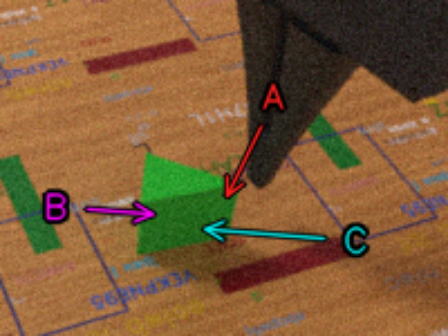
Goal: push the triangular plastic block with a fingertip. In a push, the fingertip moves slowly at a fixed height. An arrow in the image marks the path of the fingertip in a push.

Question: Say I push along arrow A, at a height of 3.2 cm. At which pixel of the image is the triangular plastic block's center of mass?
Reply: (172, 206)

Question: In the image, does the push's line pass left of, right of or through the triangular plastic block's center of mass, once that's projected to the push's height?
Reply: Right of it

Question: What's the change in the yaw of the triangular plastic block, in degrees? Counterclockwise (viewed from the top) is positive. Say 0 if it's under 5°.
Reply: -20
